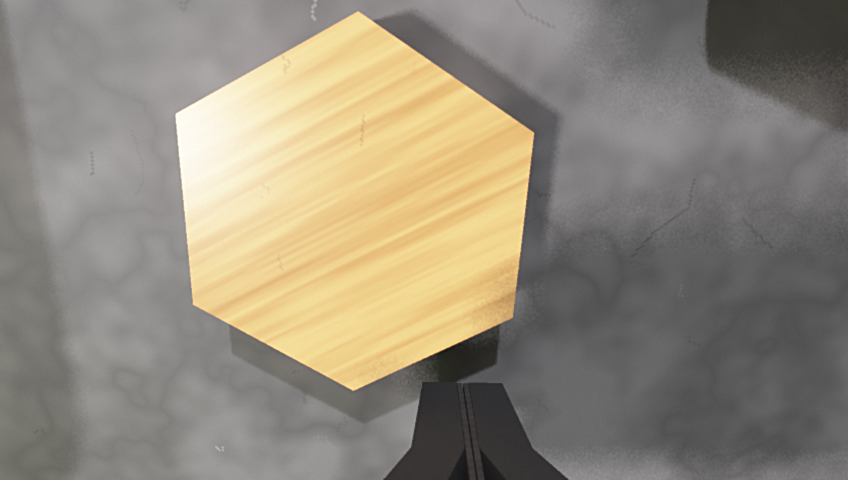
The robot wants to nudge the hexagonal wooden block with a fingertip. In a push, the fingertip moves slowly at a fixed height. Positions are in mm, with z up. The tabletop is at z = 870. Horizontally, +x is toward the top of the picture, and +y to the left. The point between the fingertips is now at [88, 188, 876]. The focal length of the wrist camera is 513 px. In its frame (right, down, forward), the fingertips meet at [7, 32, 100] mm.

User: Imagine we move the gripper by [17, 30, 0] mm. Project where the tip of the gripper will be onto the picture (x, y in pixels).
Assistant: [301, 326]

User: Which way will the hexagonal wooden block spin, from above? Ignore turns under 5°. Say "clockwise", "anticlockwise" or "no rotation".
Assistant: clockwise
